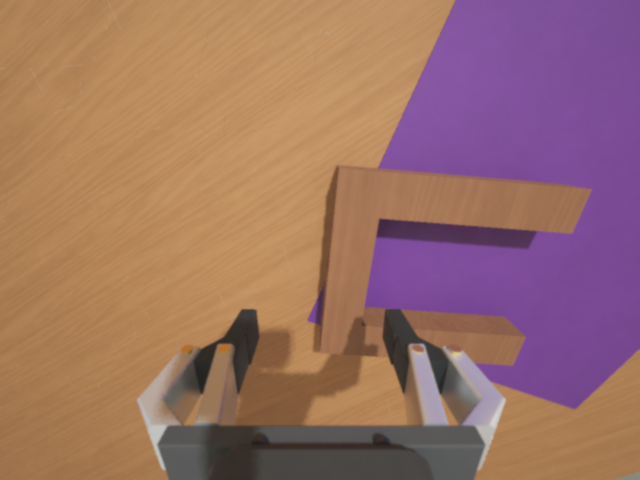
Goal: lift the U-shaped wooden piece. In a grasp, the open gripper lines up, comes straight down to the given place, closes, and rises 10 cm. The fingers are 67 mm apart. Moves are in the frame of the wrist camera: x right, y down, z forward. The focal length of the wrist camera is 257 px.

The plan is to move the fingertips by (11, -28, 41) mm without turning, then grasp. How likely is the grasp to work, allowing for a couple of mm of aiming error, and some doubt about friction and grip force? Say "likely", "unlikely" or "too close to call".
likely

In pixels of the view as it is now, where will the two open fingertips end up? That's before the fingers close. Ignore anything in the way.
(288, 264) and (384, 264)

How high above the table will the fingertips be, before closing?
12 mm

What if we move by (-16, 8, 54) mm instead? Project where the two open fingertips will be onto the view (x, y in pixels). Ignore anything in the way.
(253, 310) and (343, 310)

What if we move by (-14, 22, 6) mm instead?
(235, 359) and (355, 359)

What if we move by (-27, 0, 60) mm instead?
(241, 298) and (328, 298)

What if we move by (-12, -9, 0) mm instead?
(236, 307) and (361, 307)

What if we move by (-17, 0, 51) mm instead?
(251, 301) and (343, 300)

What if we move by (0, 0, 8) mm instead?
(261, 319) and (380, 318)

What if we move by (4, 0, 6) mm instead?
(268, 319) and (388, 319)

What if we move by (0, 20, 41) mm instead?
(272, 332) and (368, 332)
